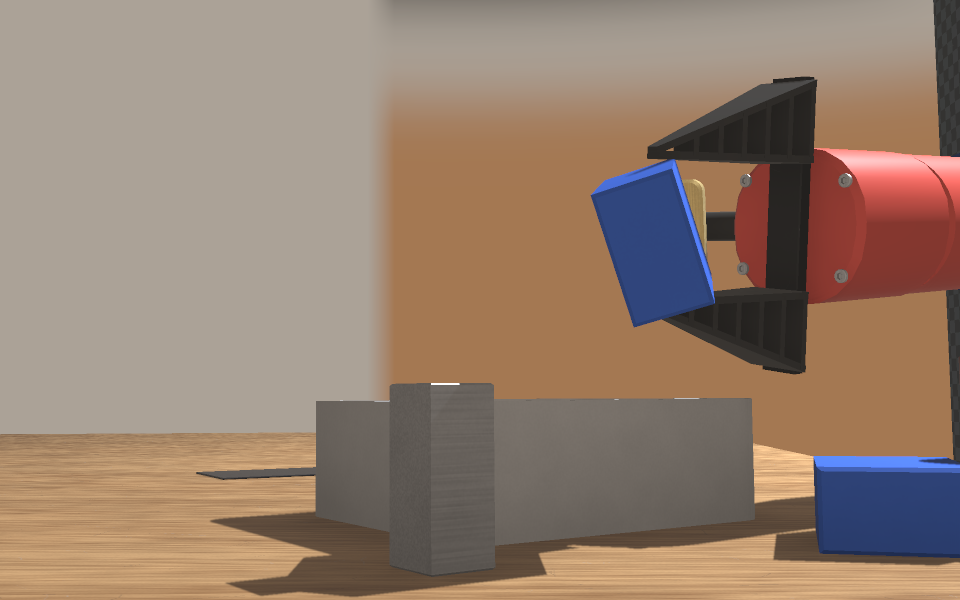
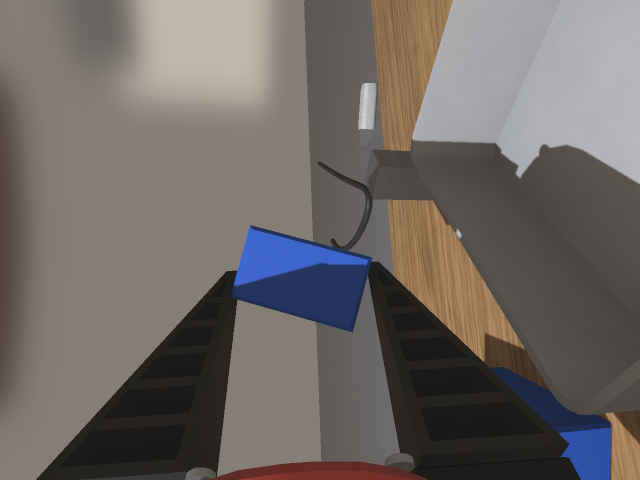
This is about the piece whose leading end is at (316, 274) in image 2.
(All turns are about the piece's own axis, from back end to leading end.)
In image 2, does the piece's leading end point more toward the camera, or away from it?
away
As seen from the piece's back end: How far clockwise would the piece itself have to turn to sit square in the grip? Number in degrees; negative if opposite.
-19
